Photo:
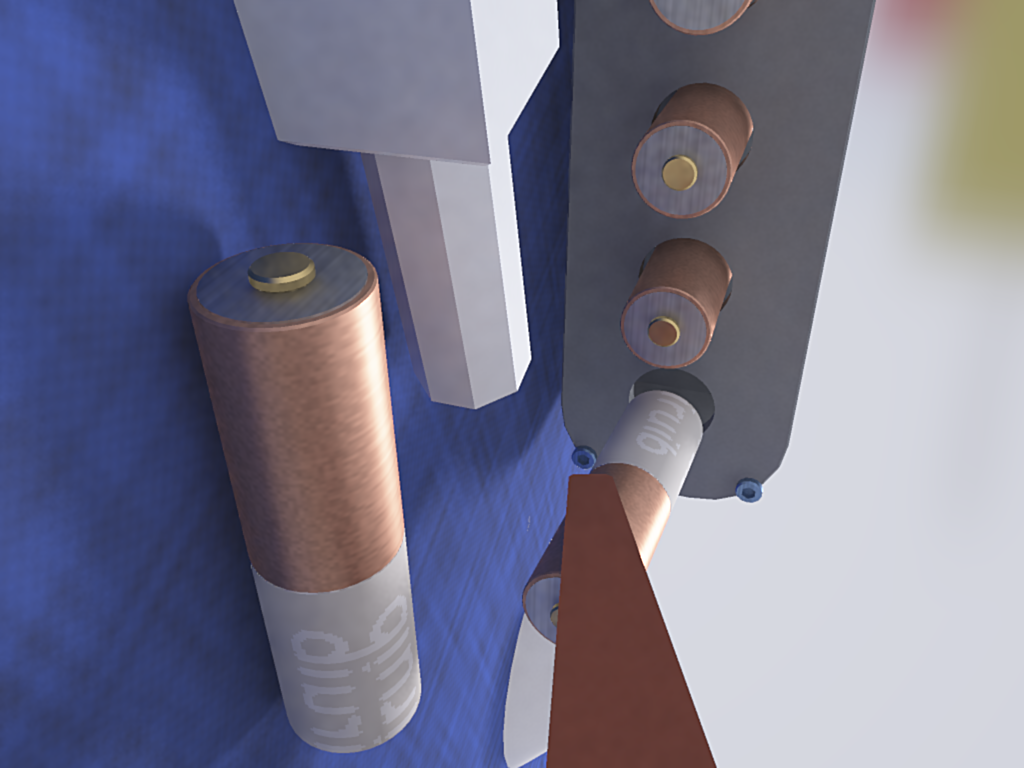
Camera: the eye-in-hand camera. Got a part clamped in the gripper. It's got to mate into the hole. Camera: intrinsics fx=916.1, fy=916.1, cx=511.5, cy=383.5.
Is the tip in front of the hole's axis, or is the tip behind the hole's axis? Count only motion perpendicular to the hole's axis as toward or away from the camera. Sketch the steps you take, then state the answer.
Tip at [663, 424], hole at [671, 405]
Gap along the axis ≈ 8.1 mm
Pushed straight in, it lands at [671, 400]
Its miss has a component of 4.4 px toward the viewer
Scale that way ≈ 4.51 px/mm
Offset = 4.4 / 4.51 = 1.0 mm
=> In front
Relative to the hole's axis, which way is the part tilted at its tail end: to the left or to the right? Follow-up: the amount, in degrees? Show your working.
Tip at [663, 424]
20 mm back along its center line: [631, 488]
If it were straight, that would be at [639, 491]
The difference has a component of 7.8 px to the left
At about 6.3 px/mm, that's 7.8 / 6.3 = 1.2 mm
Its tail end leans asin(1.2 / 20) = 3° that way, so its tip points to the right
=> Left, 3°
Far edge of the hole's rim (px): [659, 438]
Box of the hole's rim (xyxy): [629, 367, 714, 441]
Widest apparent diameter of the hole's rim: 87 px
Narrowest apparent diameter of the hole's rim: 72 px
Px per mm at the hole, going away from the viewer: 4.5
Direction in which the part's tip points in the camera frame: [0.38, -0.48, 0.79]
